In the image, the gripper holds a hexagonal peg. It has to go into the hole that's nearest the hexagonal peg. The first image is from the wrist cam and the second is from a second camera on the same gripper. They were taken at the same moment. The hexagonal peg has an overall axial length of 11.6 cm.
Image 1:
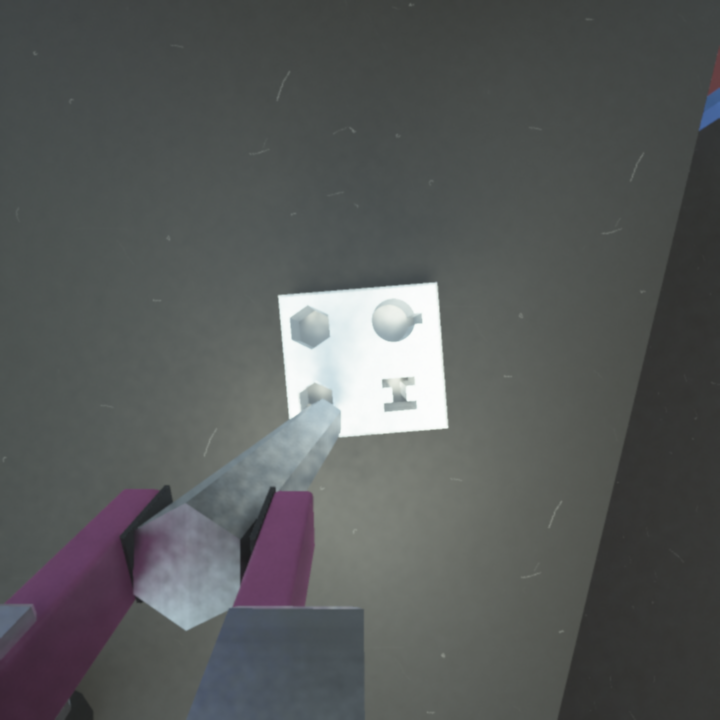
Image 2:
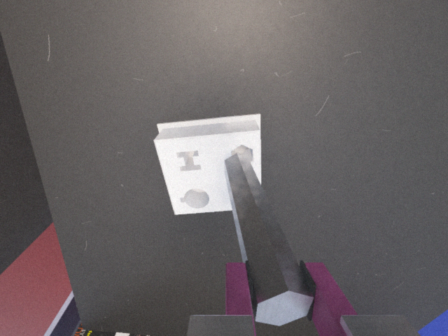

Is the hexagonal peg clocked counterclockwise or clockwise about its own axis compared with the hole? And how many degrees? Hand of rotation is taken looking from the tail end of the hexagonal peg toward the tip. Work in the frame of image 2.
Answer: clockwise, 6 degrees
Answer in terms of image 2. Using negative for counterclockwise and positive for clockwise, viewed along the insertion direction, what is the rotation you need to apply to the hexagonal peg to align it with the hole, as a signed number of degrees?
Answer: -6°
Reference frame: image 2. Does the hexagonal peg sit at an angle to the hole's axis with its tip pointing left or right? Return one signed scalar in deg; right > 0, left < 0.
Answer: -6
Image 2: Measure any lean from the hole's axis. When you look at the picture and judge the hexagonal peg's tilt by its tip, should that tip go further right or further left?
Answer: The tip should go further right.
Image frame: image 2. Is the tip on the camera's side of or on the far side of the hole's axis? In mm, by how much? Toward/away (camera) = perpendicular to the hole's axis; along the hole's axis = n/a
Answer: camera's side, 6.8 mm
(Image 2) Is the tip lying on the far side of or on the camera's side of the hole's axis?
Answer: camera's side
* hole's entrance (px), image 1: x=316, y=401
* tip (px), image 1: x=322, y=420
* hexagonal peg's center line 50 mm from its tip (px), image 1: x=294, y=450
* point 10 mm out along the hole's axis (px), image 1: x=314, y=403
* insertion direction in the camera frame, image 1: [-0.01, -0.03, 1.00]
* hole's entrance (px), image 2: x=242, y=156
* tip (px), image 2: x=236, y=165
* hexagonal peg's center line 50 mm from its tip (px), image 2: x=248, y=201
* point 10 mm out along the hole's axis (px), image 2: x=243, y=161
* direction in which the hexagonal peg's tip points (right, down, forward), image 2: [-0.10, -0.48, 0.87]
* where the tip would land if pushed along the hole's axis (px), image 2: x=234, y=151
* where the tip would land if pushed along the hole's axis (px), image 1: x=327, y=410
